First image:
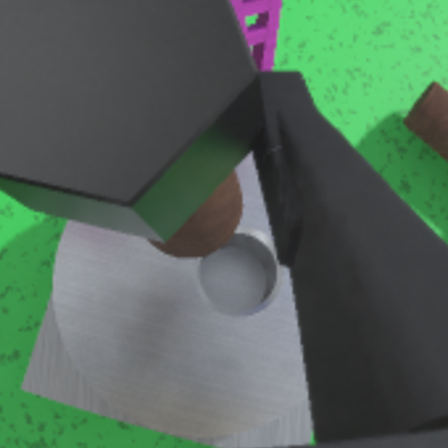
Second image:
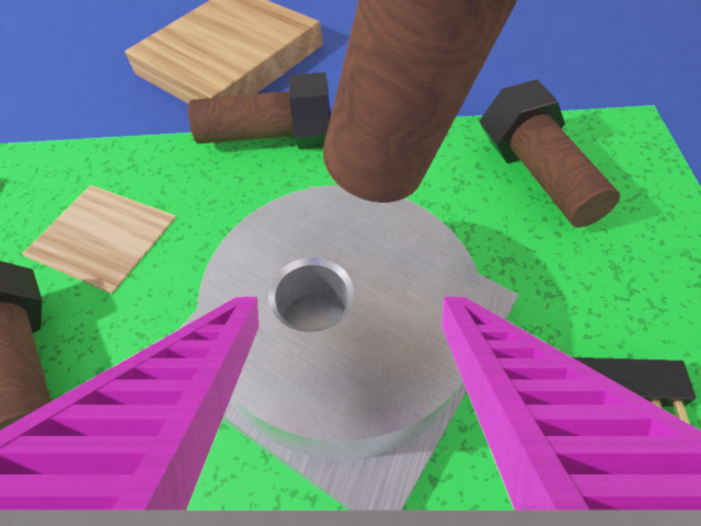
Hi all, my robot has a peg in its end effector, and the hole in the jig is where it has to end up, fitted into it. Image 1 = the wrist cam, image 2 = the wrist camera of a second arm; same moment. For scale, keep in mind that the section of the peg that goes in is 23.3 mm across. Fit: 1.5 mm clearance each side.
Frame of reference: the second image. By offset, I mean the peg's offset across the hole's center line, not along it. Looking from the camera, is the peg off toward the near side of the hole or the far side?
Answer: Near side
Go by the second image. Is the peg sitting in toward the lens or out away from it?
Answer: in
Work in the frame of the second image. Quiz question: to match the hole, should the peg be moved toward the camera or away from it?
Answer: Away from it
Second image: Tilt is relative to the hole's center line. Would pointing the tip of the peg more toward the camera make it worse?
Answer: No
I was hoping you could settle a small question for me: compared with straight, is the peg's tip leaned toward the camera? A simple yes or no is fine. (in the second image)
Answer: No
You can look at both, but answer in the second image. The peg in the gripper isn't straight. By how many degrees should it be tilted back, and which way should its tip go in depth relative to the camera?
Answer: 3°, tip toward the camera
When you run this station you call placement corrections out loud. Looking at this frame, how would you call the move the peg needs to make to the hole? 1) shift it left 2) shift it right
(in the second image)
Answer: 1
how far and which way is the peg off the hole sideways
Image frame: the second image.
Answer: 17.9 mm right
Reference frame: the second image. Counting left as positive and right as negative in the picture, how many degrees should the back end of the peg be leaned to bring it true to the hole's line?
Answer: 11°
